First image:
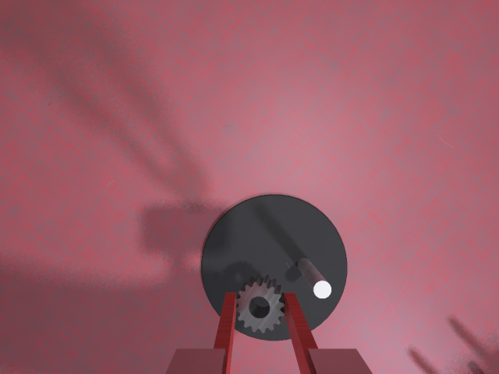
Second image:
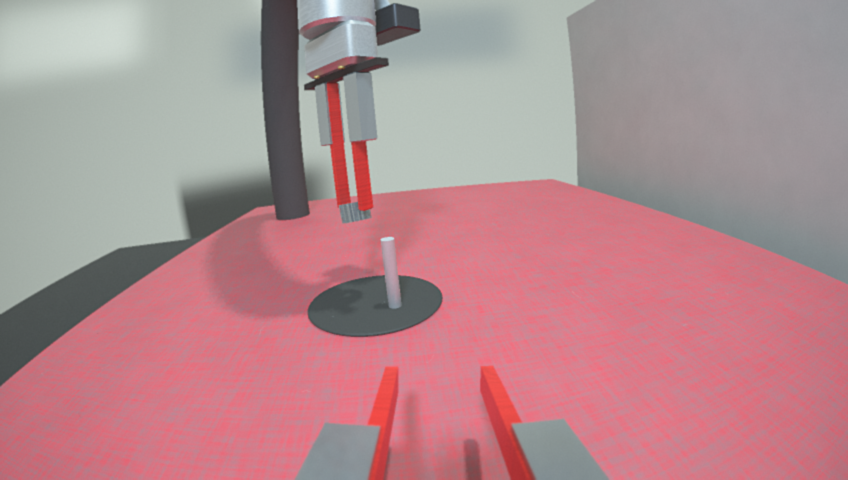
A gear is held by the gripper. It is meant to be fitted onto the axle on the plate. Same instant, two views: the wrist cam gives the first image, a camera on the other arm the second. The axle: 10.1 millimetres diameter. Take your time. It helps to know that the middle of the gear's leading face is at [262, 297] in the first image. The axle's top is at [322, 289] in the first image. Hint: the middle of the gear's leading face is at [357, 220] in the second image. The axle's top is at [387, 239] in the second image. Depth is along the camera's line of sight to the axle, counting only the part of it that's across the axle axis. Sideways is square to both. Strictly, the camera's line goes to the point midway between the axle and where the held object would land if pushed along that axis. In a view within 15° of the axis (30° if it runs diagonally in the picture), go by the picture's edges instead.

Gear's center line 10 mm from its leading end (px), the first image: [260, 303]
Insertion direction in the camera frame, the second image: [0.08, 0.96, 0.26]
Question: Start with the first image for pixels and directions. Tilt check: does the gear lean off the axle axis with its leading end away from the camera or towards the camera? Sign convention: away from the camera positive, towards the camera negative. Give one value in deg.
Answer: 5.7
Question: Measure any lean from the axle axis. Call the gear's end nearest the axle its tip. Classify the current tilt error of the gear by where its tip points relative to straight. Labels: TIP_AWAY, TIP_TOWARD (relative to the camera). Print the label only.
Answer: TIP_AWAY
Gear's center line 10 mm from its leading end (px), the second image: [354, 208]
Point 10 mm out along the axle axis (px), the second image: [385, 225]
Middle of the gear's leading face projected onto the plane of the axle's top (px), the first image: [262, 289]
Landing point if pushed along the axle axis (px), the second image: [358, 233]
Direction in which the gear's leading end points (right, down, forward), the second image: [0.18, 0.98, 0.12]
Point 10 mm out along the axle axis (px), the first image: [327, 296]
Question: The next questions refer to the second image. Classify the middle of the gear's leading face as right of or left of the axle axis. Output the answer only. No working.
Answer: Left
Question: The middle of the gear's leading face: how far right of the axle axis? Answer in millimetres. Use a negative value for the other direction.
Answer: -21.5
